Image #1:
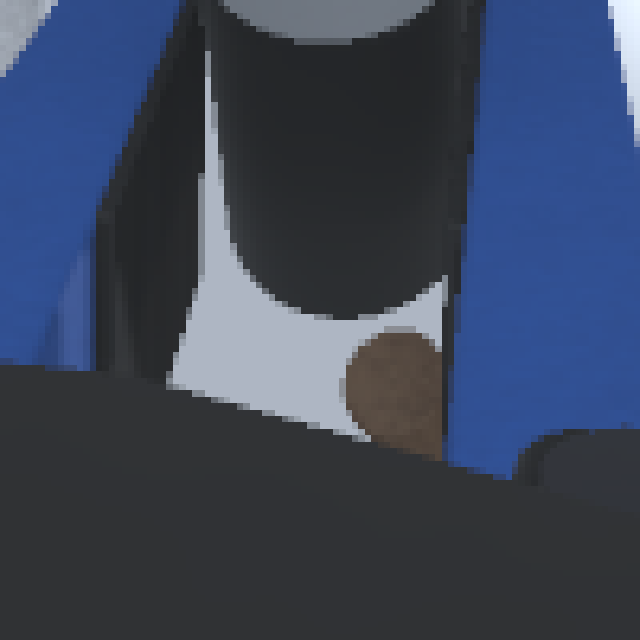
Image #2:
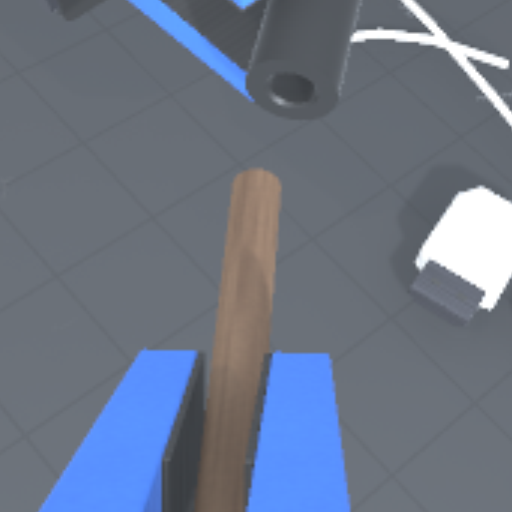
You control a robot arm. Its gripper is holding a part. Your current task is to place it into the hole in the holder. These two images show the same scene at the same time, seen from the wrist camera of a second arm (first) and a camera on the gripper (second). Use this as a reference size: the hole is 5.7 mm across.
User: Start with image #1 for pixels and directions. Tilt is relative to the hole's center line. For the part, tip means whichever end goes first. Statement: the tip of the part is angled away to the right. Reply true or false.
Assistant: false
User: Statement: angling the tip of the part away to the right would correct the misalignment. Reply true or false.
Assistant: true
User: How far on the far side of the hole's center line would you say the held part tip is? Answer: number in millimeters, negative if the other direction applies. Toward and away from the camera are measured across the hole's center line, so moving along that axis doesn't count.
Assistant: -0.9
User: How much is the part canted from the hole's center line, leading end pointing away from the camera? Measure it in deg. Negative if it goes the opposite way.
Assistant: -8.1
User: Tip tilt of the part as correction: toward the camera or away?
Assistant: As correction, the tip should be tilted 8.1° away from the camera.
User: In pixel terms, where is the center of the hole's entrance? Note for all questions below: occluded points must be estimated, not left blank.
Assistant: (350, 206)
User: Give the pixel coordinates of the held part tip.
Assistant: (394, 382)
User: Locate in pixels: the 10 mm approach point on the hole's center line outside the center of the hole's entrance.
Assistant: (357, 314)
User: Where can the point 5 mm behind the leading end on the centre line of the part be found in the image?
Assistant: (418, 413)
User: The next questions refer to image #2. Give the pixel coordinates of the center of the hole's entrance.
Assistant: (291, 90)
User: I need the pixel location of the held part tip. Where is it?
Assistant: (256, 187)
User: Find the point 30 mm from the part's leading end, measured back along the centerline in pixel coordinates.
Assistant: (235, 407)
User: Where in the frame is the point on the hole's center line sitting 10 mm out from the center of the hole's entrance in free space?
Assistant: (273, 157)
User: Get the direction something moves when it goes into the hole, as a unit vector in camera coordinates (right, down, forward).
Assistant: [0.18, -0.75, 0.63]
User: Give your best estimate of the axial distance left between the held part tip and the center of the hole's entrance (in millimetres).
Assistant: 15.5 mm
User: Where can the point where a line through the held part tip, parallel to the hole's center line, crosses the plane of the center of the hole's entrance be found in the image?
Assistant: (285, 80)
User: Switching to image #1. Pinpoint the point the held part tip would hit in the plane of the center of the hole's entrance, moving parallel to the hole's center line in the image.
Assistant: (386, 219)
